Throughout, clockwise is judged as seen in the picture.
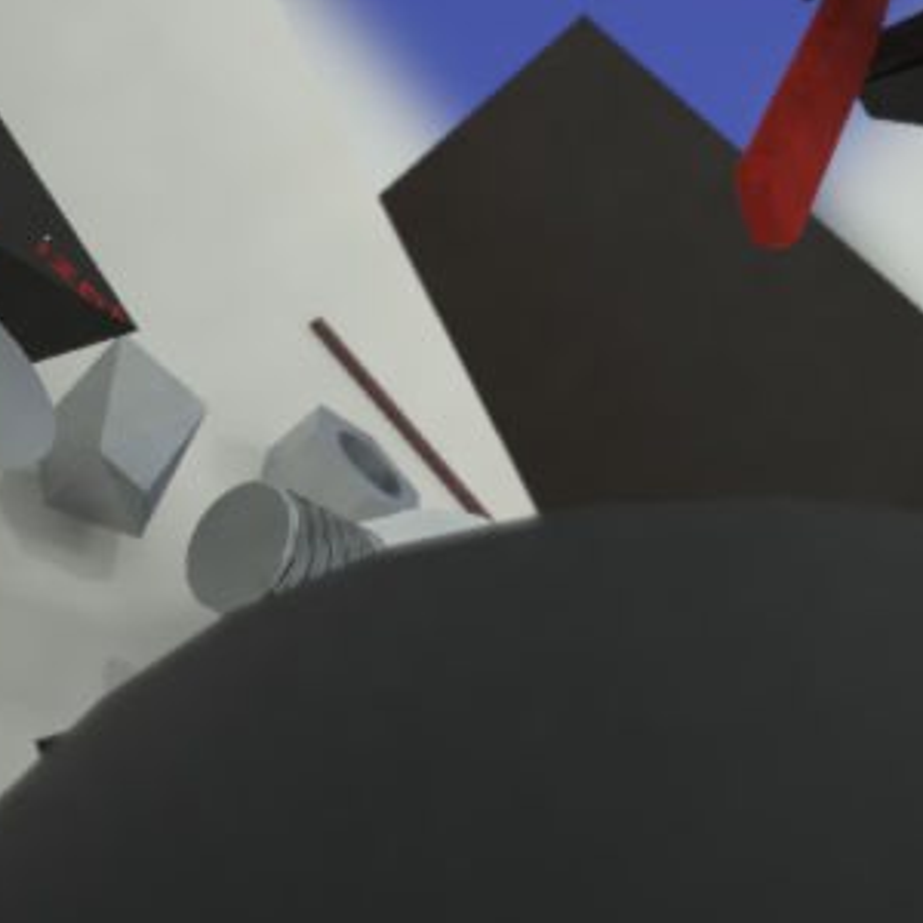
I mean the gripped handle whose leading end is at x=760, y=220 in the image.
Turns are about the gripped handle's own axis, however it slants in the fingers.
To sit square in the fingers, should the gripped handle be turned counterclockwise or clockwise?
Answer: counterclockwise
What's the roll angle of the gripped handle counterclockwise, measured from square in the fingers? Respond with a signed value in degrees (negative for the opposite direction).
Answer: -12.8
